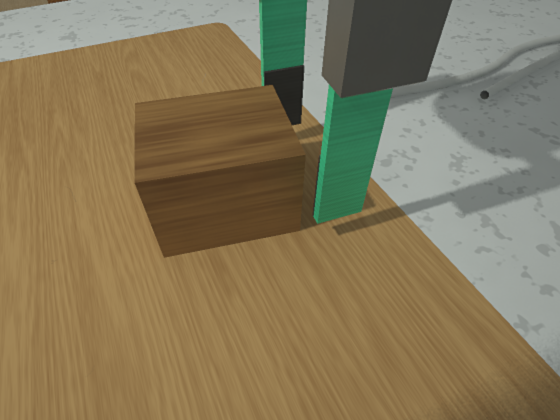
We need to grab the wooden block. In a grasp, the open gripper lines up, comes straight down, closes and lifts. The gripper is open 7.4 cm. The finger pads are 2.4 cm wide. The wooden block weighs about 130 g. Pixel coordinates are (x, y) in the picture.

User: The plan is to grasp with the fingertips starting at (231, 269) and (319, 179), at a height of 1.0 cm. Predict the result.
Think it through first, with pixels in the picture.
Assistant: Way in: clear.
The fingers overlap it by 4.1 cm from their tips.
They meet a corner or a slope.
That's too steep for friction to hold.
Answer: It slips out as the fingers close.
